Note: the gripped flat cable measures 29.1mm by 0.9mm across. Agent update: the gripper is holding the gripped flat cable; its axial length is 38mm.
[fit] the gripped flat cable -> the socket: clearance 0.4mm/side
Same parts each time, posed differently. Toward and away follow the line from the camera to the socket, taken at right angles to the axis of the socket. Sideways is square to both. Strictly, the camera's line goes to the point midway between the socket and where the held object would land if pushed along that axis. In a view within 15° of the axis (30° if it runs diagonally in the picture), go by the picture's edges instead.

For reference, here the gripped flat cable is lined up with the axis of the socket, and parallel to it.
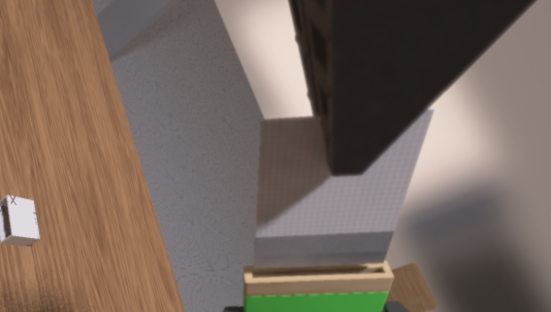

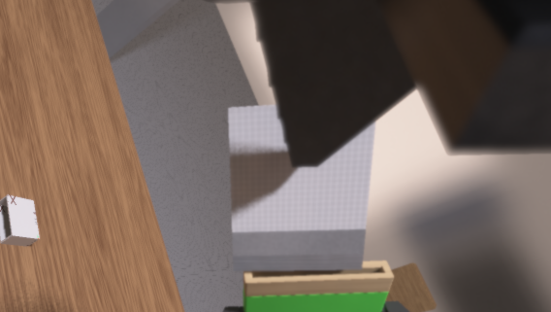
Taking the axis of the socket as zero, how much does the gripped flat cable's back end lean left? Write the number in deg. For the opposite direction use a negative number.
6
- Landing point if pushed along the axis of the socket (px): (295, 272)

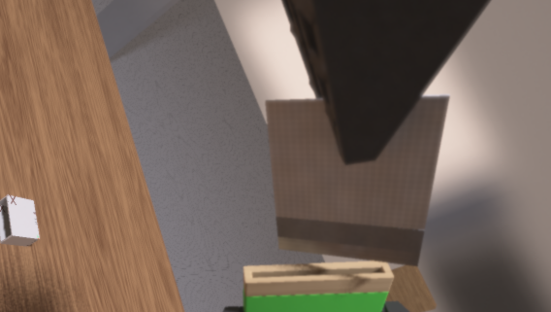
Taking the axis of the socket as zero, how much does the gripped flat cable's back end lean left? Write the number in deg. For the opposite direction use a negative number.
8
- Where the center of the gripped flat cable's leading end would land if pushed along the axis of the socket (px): (340, 271)

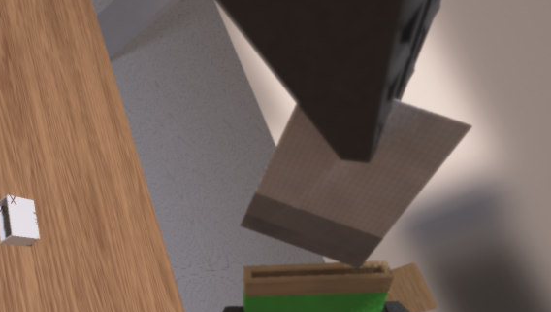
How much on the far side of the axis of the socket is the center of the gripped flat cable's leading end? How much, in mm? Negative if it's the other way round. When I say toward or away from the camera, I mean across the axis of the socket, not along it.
1.8
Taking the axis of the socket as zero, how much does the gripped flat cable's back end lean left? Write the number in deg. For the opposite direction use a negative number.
-18
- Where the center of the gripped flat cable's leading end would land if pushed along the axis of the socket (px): (296, 262)

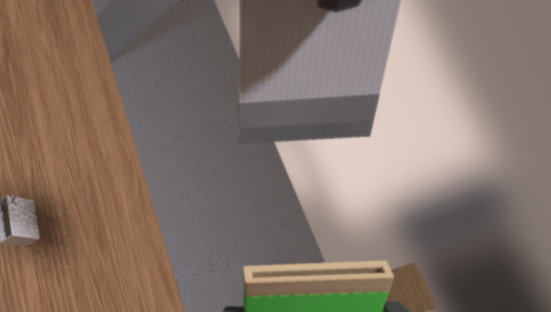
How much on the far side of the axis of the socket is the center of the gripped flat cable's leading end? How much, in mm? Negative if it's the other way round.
16.2
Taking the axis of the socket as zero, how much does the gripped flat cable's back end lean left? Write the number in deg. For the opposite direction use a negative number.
0
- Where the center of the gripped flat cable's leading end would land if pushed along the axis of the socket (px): (293, 222)

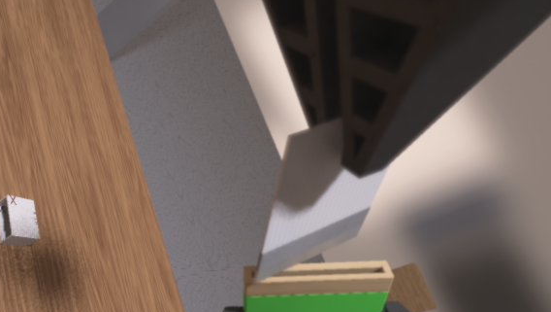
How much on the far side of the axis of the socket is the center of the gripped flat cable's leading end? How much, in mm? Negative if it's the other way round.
-1.0
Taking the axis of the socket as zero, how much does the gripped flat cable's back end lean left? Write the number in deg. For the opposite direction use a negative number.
-7
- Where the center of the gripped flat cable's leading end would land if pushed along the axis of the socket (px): (305, 272)

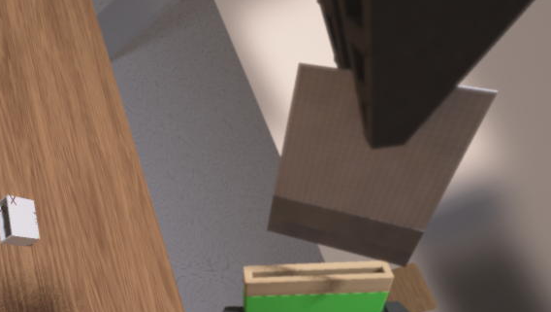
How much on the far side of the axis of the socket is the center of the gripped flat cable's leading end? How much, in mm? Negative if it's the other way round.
-0.5
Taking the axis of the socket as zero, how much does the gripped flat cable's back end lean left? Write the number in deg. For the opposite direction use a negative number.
-5
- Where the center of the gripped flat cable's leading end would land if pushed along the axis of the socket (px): (326, 275)

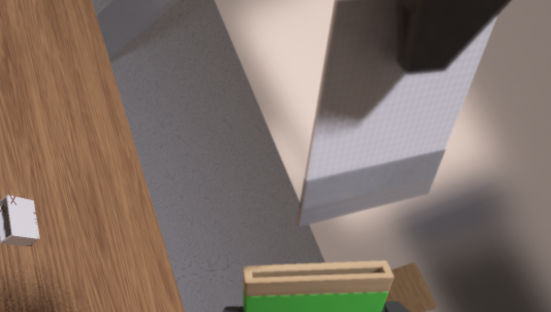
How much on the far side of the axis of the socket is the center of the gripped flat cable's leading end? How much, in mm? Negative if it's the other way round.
-1.2
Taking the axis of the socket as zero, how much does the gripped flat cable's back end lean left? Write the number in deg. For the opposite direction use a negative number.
-1
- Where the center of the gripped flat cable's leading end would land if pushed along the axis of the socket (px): (345, 282)
